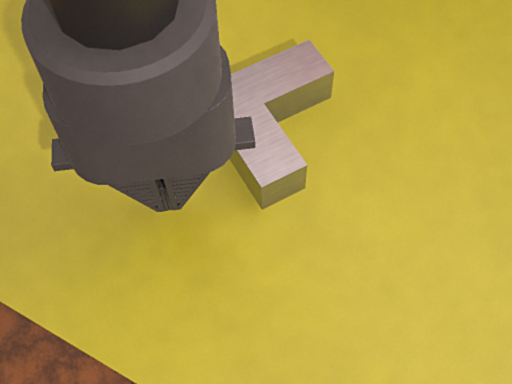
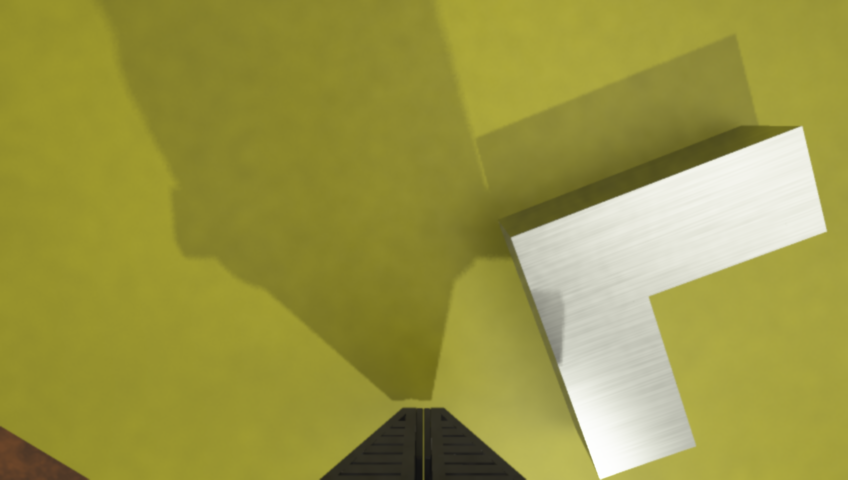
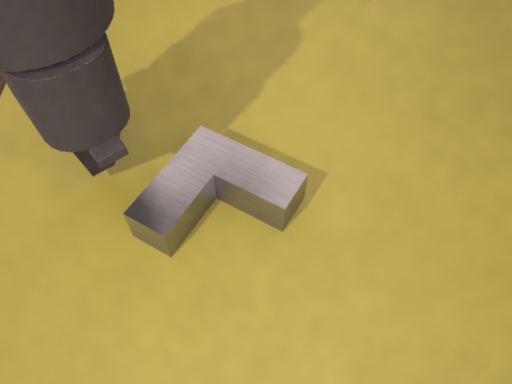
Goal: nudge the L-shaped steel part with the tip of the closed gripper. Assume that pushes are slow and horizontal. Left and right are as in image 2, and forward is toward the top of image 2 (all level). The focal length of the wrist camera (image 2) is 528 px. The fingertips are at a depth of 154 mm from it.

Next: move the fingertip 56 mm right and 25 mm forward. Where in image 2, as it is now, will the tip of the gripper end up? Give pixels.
(621, 351)

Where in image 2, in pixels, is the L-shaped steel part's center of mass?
(632, 283)

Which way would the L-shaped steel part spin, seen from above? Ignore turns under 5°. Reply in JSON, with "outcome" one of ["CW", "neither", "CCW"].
{"outcome": "CCW"}
